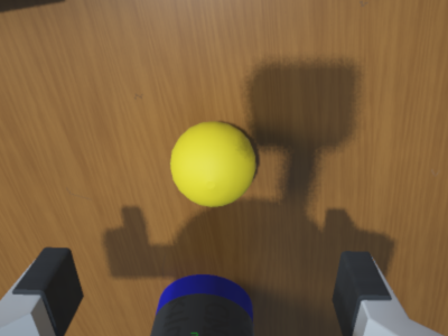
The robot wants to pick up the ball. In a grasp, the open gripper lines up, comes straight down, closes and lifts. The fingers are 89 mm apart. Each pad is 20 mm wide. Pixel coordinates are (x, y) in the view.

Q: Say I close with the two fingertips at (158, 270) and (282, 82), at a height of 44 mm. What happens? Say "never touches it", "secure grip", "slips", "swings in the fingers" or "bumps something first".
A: never touches it
